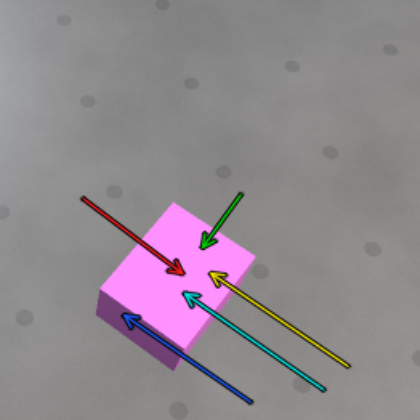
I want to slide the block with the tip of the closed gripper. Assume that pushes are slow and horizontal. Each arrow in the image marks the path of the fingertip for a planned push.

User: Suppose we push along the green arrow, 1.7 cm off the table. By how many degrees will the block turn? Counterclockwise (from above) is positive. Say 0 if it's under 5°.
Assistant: 0
